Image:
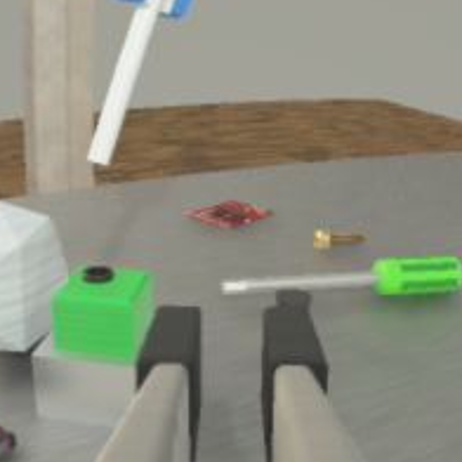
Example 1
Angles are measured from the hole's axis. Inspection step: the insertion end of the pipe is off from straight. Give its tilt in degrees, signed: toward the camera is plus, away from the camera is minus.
10°
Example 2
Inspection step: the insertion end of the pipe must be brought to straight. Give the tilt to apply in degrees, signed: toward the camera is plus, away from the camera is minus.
-10°
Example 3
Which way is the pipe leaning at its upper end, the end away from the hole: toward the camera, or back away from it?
Back away from it
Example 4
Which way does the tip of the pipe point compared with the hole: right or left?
Left
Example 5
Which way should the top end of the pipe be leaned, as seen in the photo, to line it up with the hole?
Left
